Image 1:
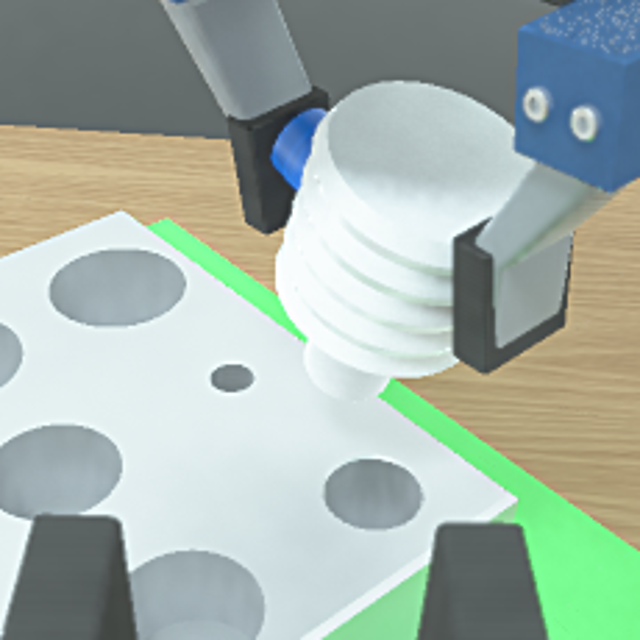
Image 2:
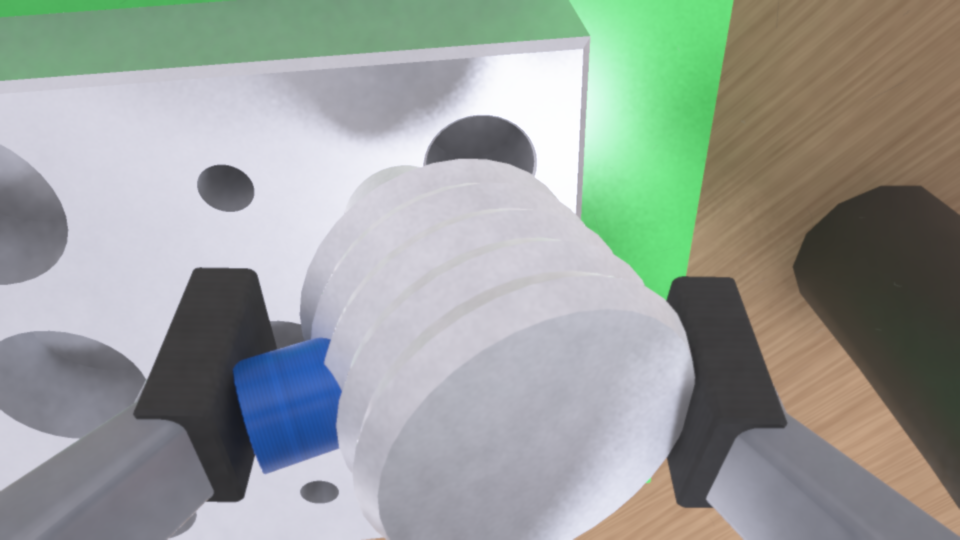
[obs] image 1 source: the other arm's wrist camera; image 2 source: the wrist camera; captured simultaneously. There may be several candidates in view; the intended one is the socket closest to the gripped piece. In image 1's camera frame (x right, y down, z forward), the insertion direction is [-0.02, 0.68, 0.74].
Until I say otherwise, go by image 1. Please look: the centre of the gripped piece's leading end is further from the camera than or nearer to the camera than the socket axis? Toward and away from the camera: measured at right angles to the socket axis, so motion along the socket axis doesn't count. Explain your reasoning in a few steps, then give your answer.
Image 1: tip at (346, 366), socket at (373, 491)
Image 2: tip at (397, 214), socket at (480, 167)
Let g be the gap along the axis, d the offset away from image 1's camera, and s the offset to the right in image 1
s ≈ -8.6 mm
In image 1 it looks 27.8 mm out along the axis: 0.7 g + 0.72 d + 0.02 s = 27.8
In image 2 it looks 5.6 mm out along the axis: 0.5 g - 0.69 d - 0.52 s = 5.6
Solving: g = 23.9 mm, d = 15.7 mm
=> further
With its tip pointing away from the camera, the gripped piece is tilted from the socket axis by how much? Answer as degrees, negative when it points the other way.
11
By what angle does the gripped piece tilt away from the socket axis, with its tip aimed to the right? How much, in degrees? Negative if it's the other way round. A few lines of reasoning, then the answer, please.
Tip at (346, 366)
50 mm back along its center line: (420, 201)
If it were straight, that would be at (359, 160)
The difference has a component of 63.8 px to the right
At about 5.3 px/mm, that's 63.8 / 5.3 = 12.0 mm
Its rear end leans asin(12.0 / 50) = 14° that way, so its tip points to the left
=> -14
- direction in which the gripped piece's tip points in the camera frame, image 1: [-0.24, 0.49, 0.84]
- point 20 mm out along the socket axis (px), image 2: (489, 219)
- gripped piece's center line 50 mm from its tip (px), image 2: (512, 397)
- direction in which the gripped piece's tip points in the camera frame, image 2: [-0.38, -0.53, 0.76]
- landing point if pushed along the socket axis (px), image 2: (397, 151)
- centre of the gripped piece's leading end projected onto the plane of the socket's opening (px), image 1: (341, 442)
